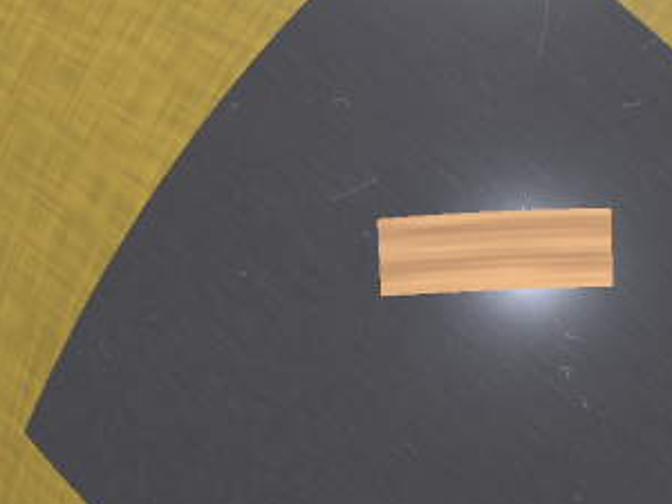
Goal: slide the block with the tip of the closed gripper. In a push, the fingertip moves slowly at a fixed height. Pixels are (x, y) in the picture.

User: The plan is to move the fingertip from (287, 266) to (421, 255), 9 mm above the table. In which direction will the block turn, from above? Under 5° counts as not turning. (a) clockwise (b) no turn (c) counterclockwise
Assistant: b
